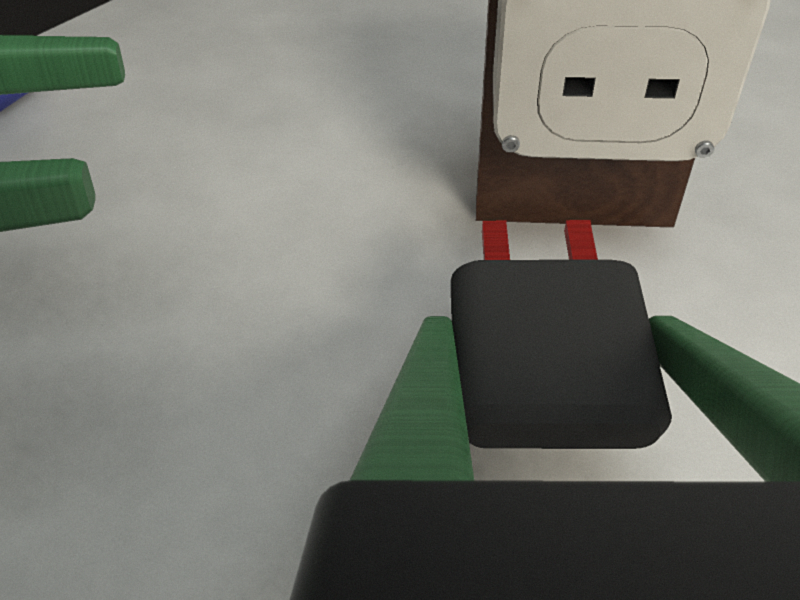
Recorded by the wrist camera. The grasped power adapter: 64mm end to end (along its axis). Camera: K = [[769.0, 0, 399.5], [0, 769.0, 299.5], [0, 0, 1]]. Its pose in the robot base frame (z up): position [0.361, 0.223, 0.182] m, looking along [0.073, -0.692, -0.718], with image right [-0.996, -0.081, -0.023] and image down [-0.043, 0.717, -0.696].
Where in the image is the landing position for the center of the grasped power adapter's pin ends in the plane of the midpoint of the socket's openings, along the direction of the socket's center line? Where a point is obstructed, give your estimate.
(531, 157)

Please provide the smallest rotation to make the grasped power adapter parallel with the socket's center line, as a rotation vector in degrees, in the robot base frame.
[4, 0, -4]

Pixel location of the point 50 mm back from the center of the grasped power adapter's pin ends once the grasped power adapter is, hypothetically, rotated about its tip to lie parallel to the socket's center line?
(544, 371)

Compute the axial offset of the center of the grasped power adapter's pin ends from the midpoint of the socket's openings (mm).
30.3 mm

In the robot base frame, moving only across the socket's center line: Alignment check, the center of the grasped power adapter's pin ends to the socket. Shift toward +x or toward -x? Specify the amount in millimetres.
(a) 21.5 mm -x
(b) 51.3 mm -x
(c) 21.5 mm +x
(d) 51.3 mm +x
a

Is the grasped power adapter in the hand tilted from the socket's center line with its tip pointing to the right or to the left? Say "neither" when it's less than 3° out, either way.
neither

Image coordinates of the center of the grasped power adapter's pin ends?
(535, 224)

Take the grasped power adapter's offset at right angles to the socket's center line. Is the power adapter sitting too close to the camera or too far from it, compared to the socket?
Too far

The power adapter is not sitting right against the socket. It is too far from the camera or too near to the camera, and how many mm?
Too far from the camera, by 17.5 mm.

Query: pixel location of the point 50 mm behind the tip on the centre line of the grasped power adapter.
(556, 381)

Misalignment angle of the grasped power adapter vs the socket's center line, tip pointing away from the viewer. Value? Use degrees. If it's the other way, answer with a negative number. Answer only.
-5.2

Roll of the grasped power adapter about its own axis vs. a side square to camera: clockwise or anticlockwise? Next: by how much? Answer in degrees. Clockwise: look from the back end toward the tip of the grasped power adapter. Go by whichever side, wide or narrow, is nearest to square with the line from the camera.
clockwise, 11.5°

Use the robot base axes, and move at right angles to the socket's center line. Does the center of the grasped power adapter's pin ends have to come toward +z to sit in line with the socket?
yes

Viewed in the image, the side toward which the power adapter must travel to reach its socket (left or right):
Right

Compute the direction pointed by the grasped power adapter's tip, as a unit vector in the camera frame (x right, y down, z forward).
[0.02, -0.77, 0.64]

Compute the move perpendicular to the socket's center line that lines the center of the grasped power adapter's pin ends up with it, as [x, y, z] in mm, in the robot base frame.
[-21.5, 0.0, 23.5]
